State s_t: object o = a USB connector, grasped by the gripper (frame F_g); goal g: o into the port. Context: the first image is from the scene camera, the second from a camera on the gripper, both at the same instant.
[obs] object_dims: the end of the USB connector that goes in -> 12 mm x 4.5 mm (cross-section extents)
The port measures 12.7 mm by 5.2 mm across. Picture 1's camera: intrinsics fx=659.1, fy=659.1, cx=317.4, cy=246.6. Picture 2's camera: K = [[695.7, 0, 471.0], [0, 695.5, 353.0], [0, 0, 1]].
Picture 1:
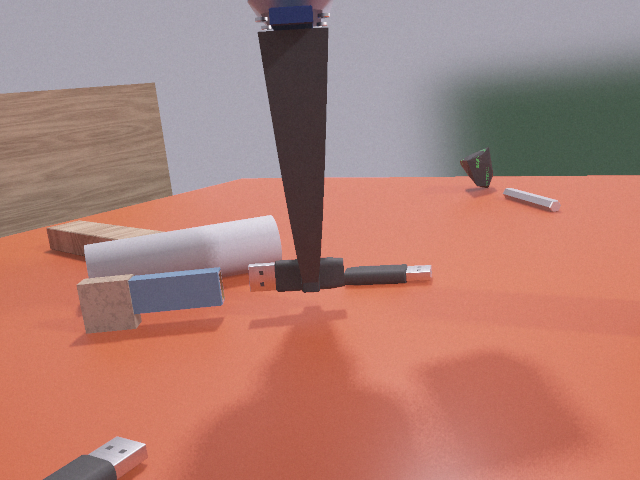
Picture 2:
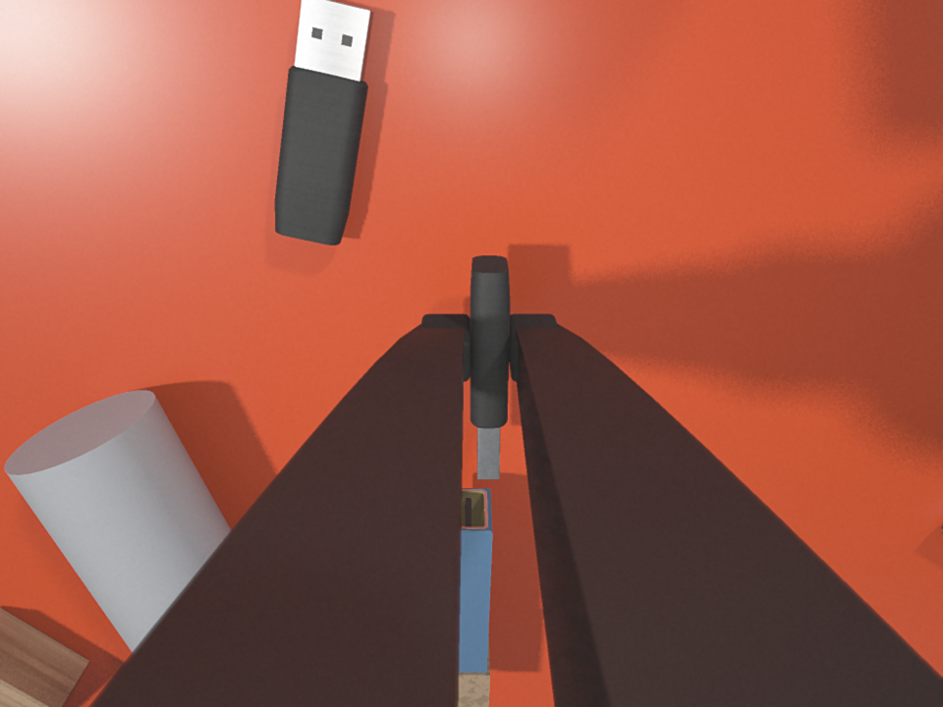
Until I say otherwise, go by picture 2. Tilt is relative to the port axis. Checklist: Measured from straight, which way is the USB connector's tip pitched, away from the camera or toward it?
The tip is pitched 2° toward the camera.
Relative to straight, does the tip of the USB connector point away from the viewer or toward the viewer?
toward
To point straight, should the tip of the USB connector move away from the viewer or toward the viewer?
away
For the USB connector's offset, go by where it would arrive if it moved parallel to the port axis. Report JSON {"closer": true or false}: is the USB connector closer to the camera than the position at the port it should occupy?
{"closer": true}
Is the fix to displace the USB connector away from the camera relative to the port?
Yes
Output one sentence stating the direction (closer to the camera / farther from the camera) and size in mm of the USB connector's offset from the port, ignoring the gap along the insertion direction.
The USB connector is 3 mm closer to the camera.
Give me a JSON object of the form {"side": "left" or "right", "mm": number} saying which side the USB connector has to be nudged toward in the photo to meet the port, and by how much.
{"side": "left", "mm": 3}
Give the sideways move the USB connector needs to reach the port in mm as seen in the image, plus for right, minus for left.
-3 mm
